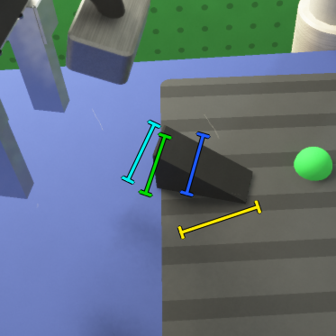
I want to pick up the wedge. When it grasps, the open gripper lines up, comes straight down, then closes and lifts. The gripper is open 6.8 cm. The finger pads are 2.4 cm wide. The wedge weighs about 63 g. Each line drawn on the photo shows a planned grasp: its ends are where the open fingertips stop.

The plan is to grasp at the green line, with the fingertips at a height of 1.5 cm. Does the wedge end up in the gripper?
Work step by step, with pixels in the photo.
Open fingertips: (145, 193) and (165, 136)
Way in: clear.
The fingers overlap it by 3.0 cm from their tips.
Width at the pads: 3.4 cm
Once gripped, the pads press on it head-on.
Weight: about 63 g
Center of mass: (192, 167), 2.7 cm horizontally from the middle of where it's gripped
The pads can hold that.
Answer: Yes.
